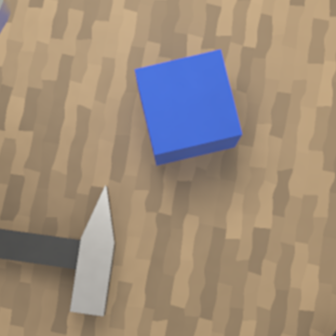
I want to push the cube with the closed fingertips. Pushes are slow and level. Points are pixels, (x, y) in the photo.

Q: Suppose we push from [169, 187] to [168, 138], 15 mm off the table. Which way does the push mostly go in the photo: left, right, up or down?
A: up

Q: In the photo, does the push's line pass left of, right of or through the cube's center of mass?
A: Left of it

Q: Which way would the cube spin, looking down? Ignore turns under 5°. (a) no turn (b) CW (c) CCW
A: b
